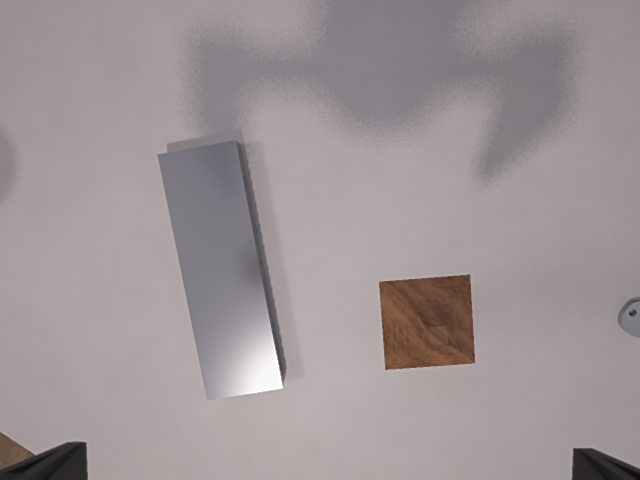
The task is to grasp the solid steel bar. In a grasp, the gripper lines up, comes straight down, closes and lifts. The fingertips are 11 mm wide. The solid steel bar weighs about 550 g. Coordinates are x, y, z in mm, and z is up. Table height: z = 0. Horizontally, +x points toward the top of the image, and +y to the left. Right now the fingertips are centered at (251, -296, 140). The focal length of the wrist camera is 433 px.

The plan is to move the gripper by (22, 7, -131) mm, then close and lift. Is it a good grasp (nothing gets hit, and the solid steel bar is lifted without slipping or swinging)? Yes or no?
No

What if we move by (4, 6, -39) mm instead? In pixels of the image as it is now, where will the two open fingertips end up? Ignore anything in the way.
(138, 381) and (484, 385)

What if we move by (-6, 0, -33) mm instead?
(148, 421) and (509, 425)

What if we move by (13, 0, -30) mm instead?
(142, 362) and (513, 365)
